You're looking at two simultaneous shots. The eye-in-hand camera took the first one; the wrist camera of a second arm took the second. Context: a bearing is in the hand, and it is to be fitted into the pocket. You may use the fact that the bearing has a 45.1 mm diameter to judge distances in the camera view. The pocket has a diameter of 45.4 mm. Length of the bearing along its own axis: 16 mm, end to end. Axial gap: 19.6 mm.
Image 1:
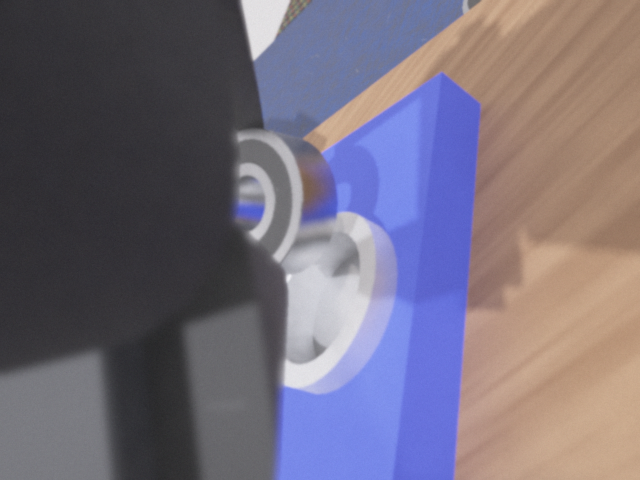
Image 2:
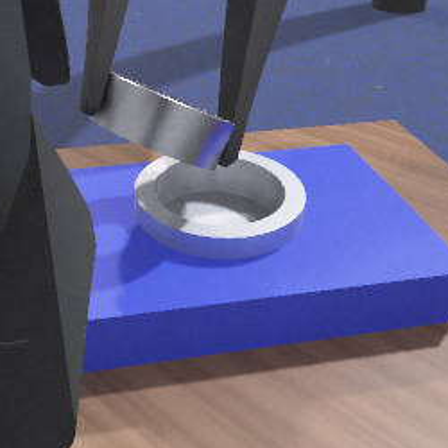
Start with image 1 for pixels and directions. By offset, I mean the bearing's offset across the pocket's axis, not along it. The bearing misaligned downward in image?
No

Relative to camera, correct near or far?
Near

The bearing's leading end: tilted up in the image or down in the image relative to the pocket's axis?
Up

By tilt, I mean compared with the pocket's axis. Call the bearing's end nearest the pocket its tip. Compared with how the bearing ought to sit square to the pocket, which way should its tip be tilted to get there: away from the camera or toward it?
Toward it

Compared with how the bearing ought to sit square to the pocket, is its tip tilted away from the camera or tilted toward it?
Away from the camera

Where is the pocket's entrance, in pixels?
(314, 294)

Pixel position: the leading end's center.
(282, 206)

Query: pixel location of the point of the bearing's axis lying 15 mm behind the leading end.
(248, 203)

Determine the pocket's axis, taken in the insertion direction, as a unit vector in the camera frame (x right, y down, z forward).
[0.80, 0.38, 0.46]

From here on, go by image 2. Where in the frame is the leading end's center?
(152, 142)

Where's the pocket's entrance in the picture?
(219, 187)

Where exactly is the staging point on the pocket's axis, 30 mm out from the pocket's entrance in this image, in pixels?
(224, 109)

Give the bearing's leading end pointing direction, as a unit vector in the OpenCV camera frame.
[-0.38, 0.90, 0.19]

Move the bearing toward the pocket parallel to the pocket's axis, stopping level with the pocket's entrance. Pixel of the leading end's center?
(152, 192)

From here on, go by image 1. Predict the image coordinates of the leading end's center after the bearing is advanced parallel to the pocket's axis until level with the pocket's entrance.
(330, 229)

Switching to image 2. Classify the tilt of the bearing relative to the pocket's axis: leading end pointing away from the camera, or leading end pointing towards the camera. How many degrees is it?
Towards, 23°

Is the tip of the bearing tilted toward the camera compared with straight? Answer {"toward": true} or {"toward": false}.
{"toward": true}

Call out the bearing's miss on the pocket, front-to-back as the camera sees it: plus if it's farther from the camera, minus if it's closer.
-4.6 mm

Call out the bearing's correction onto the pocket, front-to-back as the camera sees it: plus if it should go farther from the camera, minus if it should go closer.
+4.6 mm

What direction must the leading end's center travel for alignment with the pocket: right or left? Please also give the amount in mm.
Right, 23.1 mm

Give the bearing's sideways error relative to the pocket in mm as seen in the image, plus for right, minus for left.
-23.1 mm
